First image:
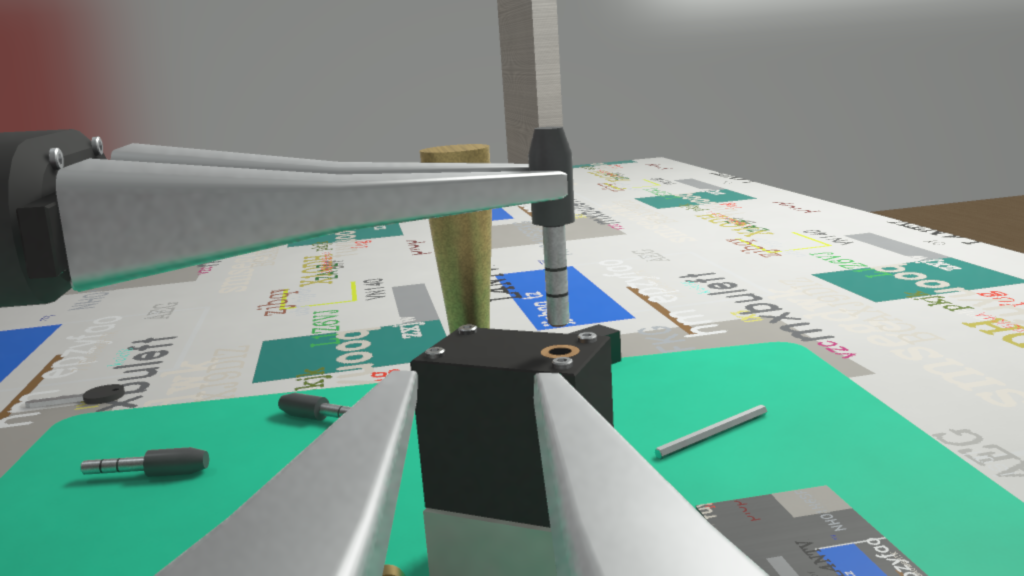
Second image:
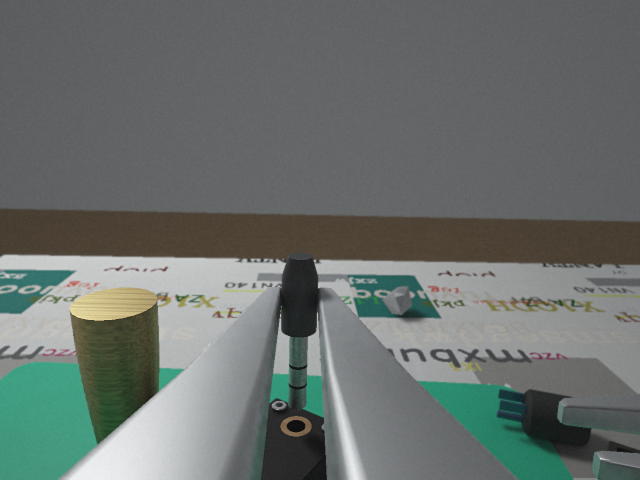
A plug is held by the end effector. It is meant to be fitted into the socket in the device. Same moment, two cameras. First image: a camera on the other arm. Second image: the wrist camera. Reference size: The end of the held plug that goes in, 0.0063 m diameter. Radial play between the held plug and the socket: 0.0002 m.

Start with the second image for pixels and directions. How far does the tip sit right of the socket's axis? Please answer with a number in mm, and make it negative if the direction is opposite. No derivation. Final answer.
0.2
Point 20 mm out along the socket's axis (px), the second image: [297, 376]
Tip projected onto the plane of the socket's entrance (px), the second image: [296, 426]
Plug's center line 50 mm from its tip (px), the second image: [300, 273]
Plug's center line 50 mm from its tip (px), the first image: [549, 149]
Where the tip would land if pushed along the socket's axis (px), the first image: [560, 351]
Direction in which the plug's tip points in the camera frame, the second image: [-0.03, 0.96, 0.28]
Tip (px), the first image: [558, 324]
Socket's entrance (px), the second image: [296, 426]
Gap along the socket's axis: 8.1 mm
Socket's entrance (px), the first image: [560, 351]
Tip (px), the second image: [297, 406]
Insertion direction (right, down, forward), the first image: [0.07, 0.96, 0.26]
